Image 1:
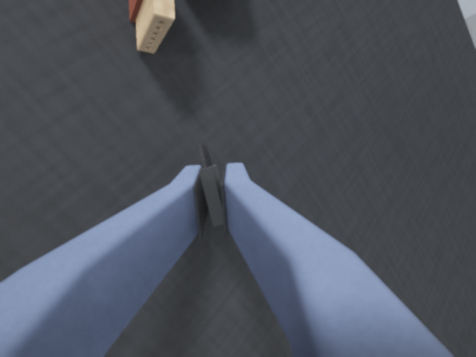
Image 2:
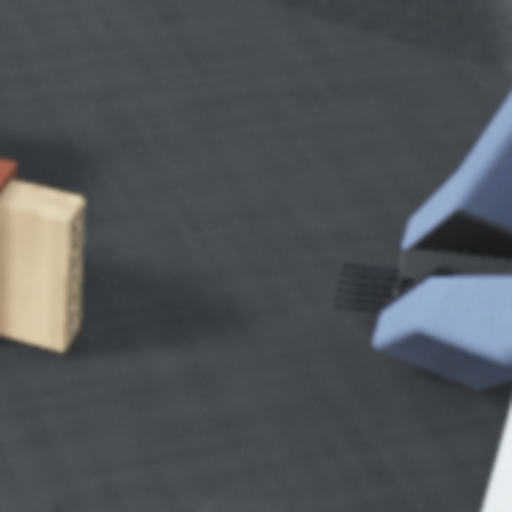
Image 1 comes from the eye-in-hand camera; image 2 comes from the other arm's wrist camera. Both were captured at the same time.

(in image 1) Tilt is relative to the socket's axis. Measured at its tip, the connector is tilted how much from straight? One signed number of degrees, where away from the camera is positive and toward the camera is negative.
-4°

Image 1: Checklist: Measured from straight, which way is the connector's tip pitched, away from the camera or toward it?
The tip is pitched 4° toward the camera.

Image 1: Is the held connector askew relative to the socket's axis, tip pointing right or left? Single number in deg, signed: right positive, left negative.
-12

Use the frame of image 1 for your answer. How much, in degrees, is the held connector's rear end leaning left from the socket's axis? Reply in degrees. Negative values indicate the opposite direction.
-12

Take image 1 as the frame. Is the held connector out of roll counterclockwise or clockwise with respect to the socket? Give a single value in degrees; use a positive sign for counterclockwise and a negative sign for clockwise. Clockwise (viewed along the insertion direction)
32

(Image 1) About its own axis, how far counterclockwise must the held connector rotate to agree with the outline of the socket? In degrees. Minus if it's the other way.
-32

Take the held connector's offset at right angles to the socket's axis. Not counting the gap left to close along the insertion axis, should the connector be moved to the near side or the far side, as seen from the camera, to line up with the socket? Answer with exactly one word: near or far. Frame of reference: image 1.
near

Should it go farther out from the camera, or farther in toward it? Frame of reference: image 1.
Farther in toward the camera, 7 mm.

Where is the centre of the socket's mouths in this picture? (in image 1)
(154, 36)

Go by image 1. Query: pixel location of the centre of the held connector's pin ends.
(202, 144)

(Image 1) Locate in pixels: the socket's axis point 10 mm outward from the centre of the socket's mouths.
(155, 65)

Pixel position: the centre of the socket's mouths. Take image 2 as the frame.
(75, 276)

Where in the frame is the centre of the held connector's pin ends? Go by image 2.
(338, 282)

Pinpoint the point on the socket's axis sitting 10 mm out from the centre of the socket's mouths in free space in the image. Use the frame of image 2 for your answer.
(138, 293)

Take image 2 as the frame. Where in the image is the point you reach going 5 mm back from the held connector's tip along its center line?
(371, 286)

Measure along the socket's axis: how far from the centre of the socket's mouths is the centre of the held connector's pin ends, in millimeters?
36 mm

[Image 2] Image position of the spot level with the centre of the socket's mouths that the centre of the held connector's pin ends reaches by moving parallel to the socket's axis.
(113, 226)

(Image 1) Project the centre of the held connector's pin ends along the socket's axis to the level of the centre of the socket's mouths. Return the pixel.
(197, 49)
